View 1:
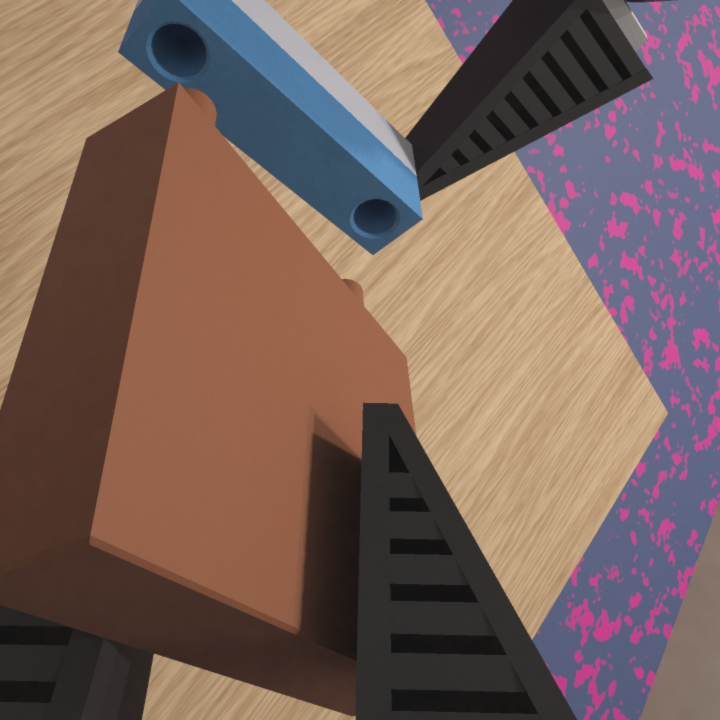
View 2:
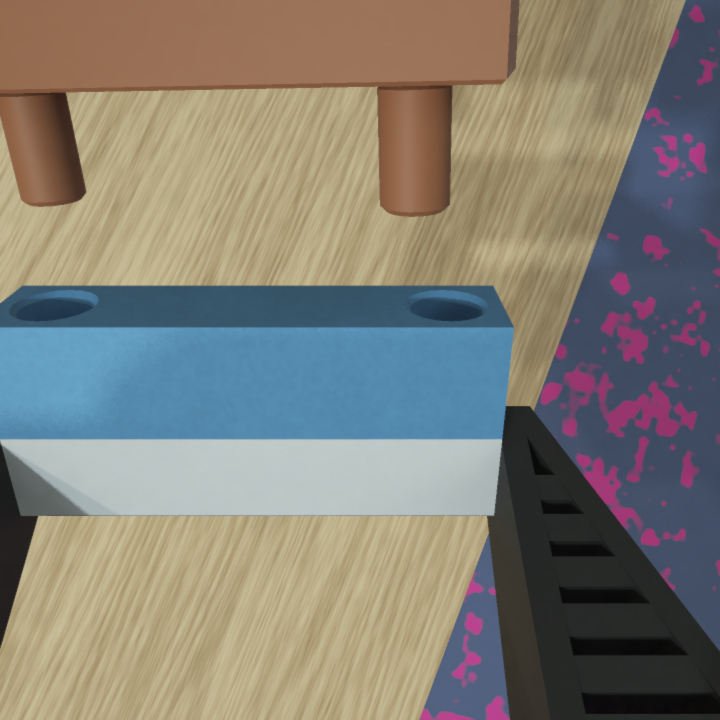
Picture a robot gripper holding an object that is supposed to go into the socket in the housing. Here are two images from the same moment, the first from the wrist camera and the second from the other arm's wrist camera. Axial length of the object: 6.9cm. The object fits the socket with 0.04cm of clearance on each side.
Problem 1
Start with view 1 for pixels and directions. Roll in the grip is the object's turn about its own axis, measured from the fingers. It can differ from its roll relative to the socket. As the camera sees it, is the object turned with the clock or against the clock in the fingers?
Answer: against
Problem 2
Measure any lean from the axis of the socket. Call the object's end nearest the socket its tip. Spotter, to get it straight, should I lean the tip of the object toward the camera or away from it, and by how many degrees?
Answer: Away from the camera, 1.7°
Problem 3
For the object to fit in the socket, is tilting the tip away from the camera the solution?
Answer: Yes
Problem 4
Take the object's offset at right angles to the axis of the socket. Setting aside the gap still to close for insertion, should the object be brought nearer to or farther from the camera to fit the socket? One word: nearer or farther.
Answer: nearer
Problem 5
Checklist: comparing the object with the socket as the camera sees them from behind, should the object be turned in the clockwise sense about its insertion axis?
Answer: No
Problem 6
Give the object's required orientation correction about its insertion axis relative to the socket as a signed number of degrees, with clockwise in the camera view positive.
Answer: -14.3°
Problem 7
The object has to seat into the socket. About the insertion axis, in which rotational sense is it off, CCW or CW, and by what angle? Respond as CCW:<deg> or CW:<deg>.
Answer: CW:14.3
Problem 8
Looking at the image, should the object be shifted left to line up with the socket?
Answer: No
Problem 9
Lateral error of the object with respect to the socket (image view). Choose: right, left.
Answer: Left
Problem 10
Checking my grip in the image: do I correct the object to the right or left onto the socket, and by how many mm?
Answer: Right, 1 mm
